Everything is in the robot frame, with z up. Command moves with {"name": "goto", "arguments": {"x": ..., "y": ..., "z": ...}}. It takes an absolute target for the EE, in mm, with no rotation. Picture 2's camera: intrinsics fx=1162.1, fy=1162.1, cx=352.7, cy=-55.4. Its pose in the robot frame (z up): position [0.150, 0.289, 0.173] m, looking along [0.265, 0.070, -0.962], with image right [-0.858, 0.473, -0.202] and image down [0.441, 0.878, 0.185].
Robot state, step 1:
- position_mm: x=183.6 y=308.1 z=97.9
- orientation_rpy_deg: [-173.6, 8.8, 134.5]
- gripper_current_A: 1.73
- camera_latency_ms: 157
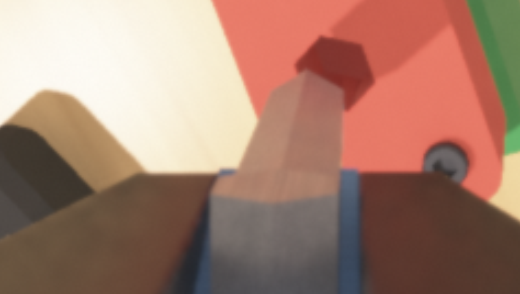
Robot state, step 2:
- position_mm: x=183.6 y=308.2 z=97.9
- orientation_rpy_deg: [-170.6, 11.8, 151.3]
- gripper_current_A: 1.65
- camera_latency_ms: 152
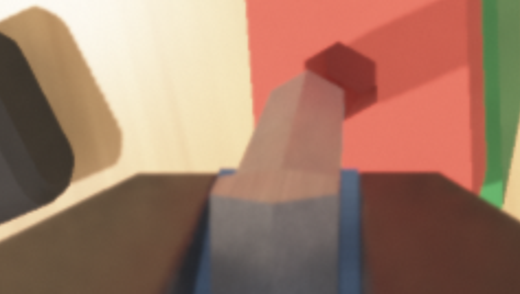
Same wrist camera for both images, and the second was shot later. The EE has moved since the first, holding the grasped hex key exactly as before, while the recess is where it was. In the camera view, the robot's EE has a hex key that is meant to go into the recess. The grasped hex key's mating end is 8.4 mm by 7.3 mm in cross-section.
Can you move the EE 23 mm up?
{"name": "goto", "arguments": {"x": 183.6, "y": 308.2, "z": 120.9}}
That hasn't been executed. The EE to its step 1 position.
{"name": "goto", "arguments": {"x": 183.6, "y": 308.1, "z": 97.9}}
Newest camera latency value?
152 ms
